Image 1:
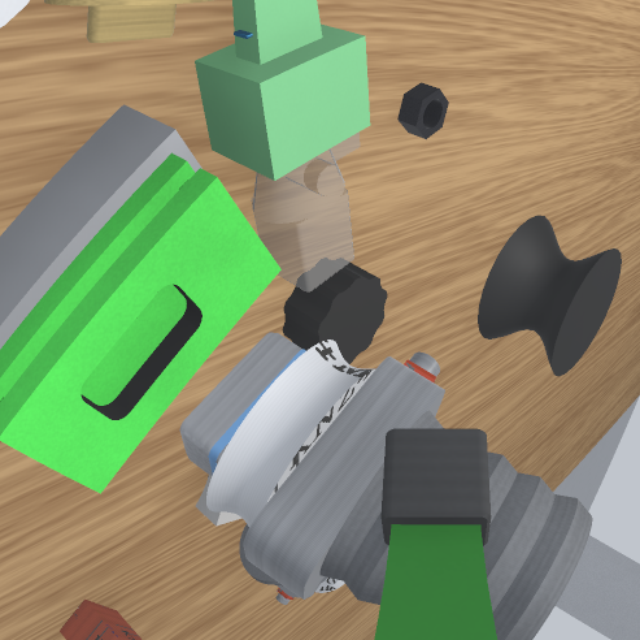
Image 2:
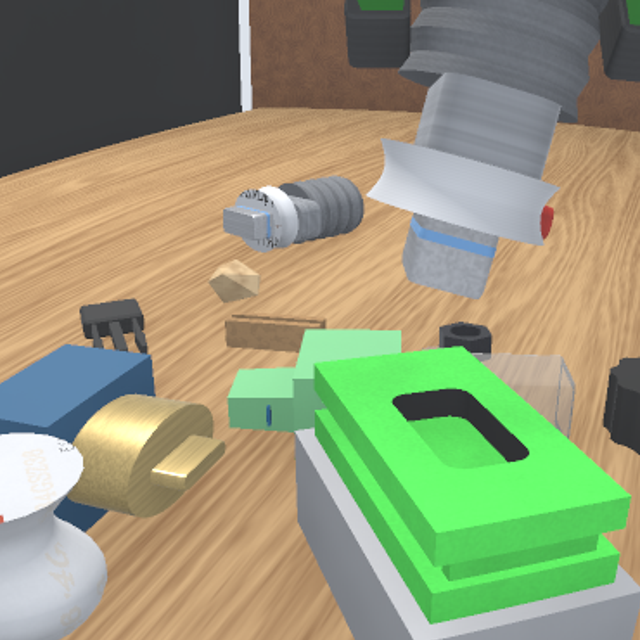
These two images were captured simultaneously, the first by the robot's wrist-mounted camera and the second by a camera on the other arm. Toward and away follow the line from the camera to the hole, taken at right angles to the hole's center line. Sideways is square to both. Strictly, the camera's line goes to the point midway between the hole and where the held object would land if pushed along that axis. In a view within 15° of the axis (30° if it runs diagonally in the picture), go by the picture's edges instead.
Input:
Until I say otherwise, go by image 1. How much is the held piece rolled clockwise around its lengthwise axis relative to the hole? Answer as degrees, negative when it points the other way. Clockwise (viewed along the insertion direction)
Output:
19
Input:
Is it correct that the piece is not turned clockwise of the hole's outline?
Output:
No
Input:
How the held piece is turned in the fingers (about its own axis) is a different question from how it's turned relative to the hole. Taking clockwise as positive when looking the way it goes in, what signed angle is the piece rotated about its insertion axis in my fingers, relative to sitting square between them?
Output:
-2°
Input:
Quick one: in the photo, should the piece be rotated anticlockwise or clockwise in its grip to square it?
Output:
It should be rotated clockwise in its grip.
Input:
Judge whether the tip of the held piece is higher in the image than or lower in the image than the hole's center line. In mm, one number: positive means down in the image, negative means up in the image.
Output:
-5.1
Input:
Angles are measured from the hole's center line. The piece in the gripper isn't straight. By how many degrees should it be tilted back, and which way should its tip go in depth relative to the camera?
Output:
16°, tip away from the camera
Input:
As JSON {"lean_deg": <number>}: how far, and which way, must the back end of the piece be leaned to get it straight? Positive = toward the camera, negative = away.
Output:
{"lean_deg": 16}
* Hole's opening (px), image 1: [143, 354]
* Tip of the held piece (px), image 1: [228, 392]
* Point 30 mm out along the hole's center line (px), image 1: [234, 433]
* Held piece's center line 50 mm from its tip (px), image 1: [469, 549]
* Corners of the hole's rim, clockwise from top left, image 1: [170, 277], [207, 316], [119, 425], [74, 394]
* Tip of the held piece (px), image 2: [438, 279]
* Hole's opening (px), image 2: [457, 425]
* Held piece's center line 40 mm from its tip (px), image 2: [499, 50]
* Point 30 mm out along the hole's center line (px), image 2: [466, 259]
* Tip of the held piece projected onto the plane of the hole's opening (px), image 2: [432, 414]
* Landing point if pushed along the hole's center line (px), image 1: [152, 328]
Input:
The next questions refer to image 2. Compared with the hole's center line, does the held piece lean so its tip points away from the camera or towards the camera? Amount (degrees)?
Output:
Towards, 10 degrees
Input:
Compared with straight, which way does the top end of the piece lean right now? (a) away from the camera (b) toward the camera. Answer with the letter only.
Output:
a
